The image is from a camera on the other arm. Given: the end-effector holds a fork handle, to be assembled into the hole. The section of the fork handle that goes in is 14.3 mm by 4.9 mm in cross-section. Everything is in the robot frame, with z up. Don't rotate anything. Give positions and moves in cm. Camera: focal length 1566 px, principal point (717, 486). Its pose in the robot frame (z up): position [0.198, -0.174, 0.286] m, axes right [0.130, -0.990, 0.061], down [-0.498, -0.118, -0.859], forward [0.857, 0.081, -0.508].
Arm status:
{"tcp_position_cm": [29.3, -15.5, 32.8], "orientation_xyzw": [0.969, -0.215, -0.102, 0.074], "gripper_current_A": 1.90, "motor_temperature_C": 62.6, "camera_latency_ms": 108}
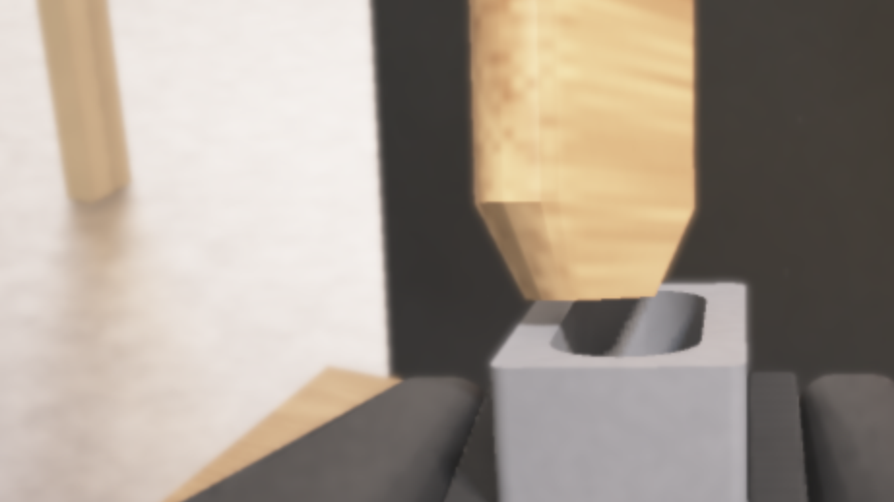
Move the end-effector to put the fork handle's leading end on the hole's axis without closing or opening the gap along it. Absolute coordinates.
[29.2, -15.7, 32.8]
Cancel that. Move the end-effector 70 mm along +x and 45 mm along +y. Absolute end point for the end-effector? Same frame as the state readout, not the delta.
[36.3, -11.0, 32.8]
